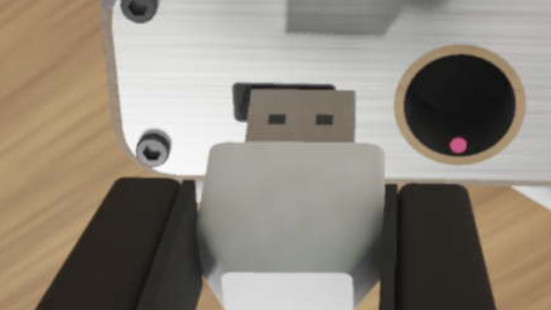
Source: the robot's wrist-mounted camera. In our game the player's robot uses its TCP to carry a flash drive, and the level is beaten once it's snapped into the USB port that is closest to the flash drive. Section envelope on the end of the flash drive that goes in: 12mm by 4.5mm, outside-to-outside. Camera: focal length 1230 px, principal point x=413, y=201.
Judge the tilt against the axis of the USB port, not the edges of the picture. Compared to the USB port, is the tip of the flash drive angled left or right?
Left.
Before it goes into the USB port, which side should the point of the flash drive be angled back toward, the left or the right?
It should be angled back toward the right.
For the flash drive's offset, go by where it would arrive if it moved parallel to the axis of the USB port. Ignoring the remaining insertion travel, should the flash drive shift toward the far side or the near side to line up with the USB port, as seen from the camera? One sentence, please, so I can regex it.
It should shift toward the far side.
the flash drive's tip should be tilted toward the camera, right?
no
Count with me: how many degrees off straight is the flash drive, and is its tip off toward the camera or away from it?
13 degrees, toward the camera.
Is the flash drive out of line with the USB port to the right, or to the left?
right
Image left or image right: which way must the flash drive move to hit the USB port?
Image left
